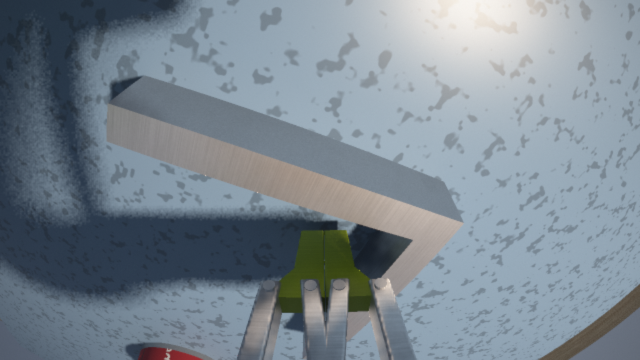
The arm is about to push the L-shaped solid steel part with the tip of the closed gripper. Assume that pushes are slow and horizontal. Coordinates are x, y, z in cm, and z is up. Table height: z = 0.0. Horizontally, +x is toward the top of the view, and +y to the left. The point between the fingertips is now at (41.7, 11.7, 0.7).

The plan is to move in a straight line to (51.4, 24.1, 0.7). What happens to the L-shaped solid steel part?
It slides along with almost no turn.

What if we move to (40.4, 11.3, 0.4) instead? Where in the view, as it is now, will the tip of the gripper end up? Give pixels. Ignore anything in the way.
(331, 253)

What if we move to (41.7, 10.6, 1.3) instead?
(350, 248)

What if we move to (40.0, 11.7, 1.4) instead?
(323, 275)

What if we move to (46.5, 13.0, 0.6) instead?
(288, 143)

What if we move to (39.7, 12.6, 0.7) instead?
(304, 267)

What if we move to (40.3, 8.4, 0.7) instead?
(391, 258)
